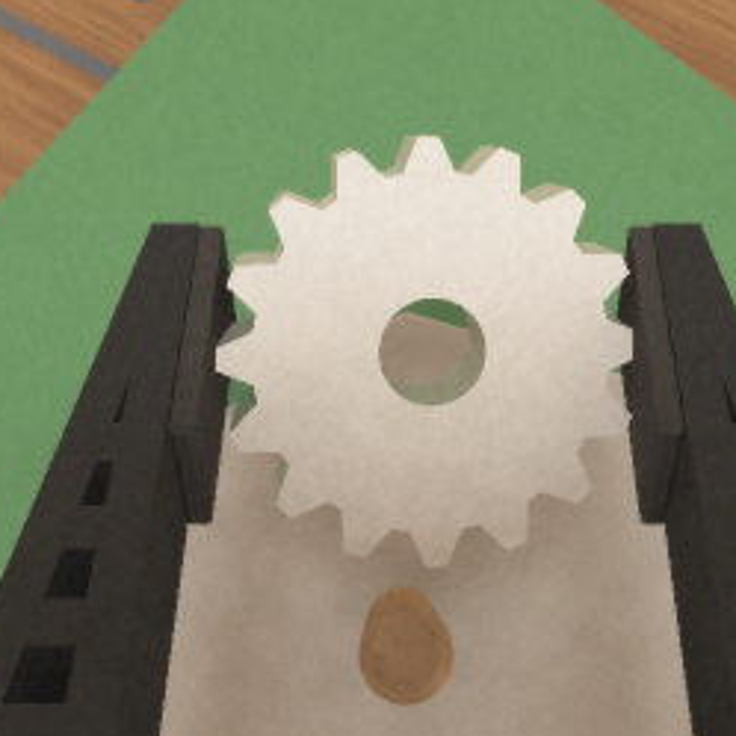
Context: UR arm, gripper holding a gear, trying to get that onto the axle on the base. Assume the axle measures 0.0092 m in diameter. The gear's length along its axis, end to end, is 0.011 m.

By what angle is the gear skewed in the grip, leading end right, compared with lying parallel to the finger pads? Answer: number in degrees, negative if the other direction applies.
-6

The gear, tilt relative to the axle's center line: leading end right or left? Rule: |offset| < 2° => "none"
left

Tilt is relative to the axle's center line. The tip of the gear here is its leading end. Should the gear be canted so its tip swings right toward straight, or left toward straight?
Right

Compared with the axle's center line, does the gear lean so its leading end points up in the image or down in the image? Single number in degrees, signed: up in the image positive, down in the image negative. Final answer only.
17

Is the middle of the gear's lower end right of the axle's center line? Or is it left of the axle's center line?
right

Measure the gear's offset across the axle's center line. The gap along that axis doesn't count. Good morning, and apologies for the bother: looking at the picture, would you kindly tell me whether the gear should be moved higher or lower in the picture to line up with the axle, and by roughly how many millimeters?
Lower, by 29 mm

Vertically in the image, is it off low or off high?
High
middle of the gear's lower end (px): [419, 332]
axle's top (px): [406, 655]
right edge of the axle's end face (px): [441, 654]
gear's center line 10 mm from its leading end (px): [431, 350]
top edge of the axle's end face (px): [406, 617]
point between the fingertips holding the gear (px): [426, 274]
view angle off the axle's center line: 4°
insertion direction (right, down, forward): [-0.02, 0.29, 0.96]
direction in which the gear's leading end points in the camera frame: [-0.11, 0.00, 0.99]
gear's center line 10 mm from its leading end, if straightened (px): [421, 316]
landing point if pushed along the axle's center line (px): [417, 347]
